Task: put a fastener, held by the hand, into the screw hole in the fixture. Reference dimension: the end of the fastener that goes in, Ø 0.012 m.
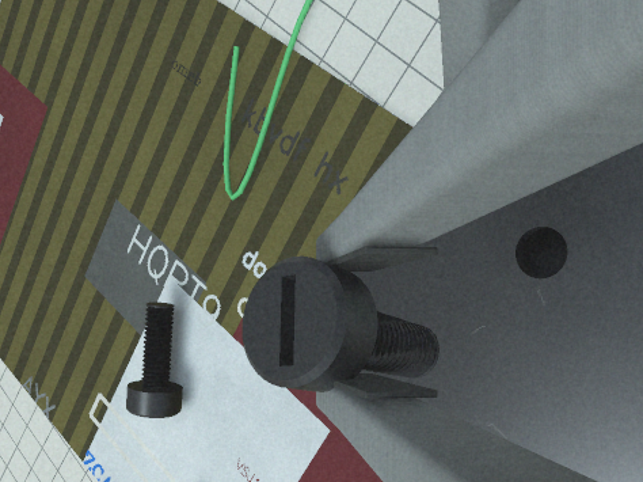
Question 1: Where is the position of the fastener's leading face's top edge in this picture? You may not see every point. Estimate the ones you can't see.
[415, 325]
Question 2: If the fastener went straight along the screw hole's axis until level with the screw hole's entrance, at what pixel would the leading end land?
[500, 333]
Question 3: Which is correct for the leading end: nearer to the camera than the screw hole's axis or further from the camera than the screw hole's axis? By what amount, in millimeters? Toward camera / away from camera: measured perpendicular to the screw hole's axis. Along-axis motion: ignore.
Further, 12.9 mm
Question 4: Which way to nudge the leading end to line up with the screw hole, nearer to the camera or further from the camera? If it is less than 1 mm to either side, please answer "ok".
Nearer
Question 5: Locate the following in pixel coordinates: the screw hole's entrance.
[540, 252]
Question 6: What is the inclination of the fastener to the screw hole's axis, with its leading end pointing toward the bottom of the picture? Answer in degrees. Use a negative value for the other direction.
13
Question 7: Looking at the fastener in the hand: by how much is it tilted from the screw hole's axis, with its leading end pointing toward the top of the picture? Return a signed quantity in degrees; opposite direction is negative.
-13
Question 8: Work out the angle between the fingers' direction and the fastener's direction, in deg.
48°
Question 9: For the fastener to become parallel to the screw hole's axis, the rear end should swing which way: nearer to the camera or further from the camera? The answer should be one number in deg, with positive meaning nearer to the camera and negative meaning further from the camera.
1
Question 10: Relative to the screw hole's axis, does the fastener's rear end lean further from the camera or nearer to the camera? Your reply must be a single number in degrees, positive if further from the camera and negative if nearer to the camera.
1
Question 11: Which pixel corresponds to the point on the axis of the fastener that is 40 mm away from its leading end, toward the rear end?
[305, 324]
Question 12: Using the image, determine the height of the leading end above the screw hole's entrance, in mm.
49.3 mm
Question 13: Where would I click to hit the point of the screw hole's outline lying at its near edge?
[567, 249]
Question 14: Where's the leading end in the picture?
[415, 351]
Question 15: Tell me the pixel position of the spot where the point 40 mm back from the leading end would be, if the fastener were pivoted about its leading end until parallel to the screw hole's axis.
[309, 374]
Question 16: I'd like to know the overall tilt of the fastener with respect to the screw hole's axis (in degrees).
13°
